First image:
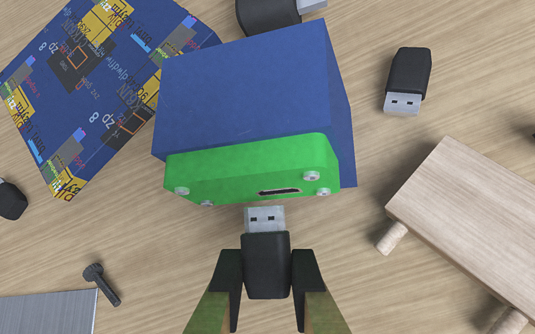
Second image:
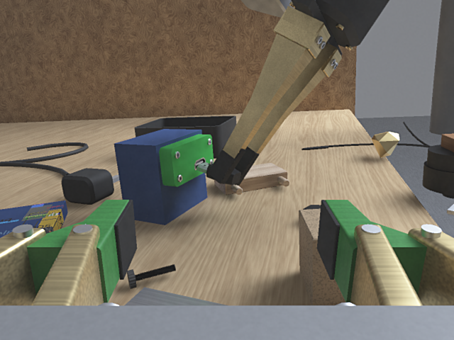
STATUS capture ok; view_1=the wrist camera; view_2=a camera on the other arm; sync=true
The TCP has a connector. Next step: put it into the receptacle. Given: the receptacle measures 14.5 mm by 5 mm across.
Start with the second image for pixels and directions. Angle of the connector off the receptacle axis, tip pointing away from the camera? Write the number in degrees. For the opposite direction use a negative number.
-4
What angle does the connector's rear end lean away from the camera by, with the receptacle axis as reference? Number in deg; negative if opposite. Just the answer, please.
+4
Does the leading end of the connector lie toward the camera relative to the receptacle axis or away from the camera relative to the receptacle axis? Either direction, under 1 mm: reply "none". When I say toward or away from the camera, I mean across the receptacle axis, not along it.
Toward
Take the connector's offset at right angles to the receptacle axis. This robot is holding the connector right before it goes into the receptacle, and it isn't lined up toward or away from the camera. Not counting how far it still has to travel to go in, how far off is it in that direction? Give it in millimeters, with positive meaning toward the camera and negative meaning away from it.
+5.2 mm
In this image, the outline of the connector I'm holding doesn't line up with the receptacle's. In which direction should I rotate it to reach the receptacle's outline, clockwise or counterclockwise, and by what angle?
Counterclockwise, 7°.
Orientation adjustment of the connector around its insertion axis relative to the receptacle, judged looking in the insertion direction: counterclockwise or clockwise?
counterclockwise
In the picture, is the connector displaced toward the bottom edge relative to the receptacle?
Yes
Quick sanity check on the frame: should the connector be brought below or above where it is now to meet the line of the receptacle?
Above
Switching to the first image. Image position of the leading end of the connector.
(263, 206)
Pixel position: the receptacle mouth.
(277, 191)
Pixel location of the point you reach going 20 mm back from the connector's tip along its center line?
(267, 264)
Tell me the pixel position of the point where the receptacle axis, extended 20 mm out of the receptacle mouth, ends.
(278, 250)
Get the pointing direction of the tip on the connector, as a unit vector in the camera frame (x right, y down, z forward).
[-0.07, -0.99, 0.11]
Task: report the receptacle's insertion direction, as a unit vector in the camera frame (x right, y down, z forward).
[0.00, -0.94, 0.35]
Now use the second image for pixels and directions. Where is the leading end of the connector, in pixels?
(201, 165)
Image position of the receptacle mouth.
(200, 163)
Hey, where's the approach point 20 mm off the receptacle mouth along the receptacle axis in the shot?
(222, 164)
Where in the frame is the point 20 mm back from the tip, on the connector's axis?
(224, 174)
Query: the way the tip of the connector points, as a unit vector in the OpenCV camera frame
[-0.86, -0.31, 0.39]
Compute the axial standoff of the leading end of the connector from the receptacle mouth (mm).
4.7 mm
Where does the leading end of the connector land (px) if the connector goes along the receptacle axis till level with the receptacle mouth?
(196, 165)
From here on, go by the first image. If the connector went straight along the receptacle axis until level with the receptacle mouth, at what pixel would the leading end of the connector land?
(263, 193)
